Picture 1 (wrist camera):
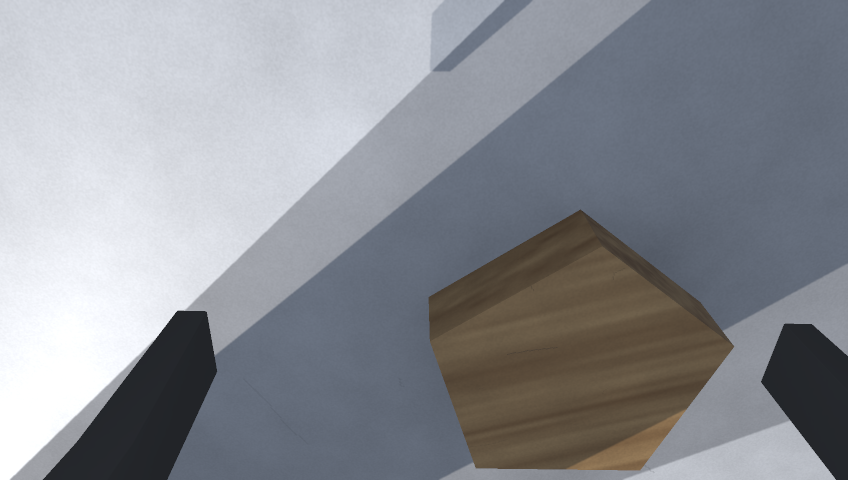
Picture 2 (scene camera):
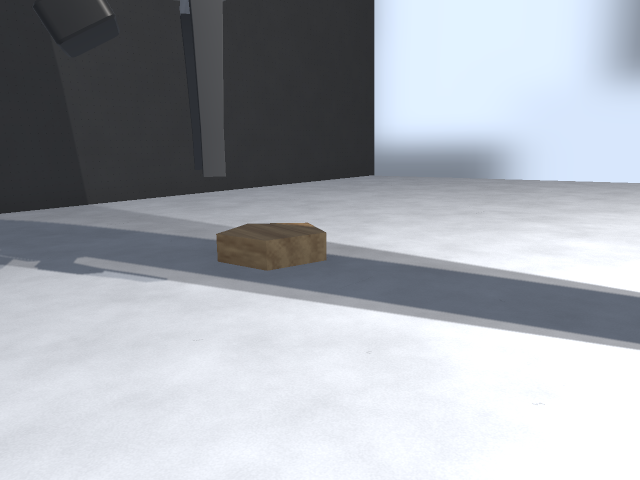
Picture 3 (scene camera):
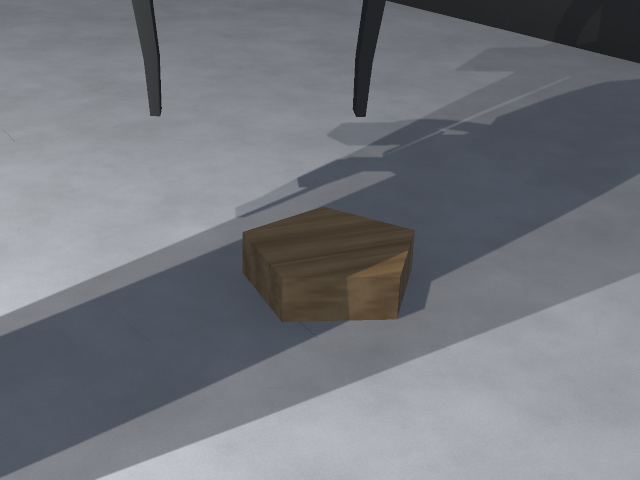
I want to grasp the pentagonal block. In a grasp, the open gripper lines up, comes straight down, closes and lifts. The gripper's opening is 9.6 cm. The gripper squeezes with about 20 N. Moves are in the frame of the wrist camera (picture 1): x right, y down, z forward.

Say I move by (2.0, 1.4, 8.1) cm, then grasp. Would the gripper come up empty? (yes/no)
yes
